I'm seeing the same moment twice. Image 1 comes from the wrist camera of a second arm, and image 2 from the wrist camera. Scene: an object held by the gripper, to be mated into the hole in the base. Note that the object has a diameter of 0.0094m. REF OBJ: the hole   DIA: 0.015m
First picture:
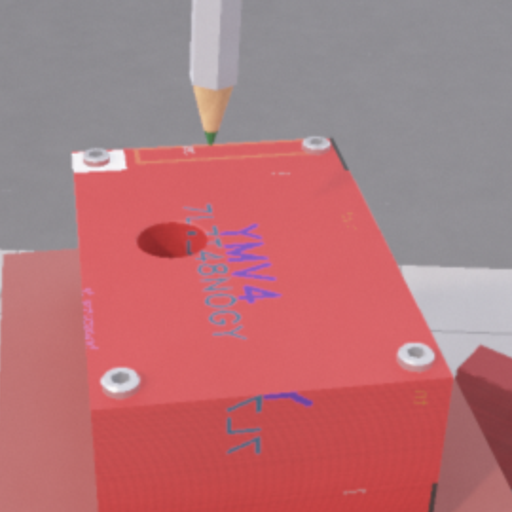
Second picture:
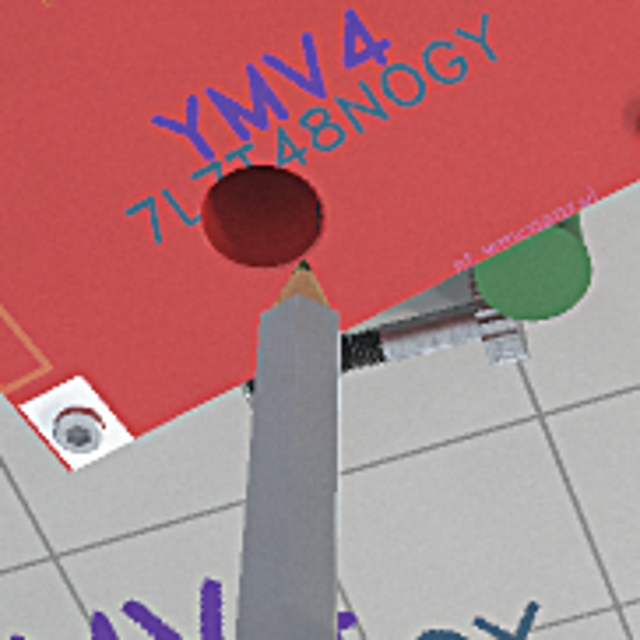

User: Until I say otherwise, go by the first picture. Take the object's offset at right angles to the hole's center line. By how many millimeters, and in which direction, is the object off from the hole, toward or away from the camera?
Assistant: 9.8 mm toward the camera
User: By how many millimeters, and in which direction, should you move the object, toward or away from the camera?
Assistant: 9.8 mm away from the camera
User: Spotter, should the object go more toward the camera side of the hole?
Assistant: No
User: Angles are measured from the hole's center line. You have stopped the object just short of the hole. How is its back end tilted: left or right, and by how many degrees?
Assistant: Right, 2°
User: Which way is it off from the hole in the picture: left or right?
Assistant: Right
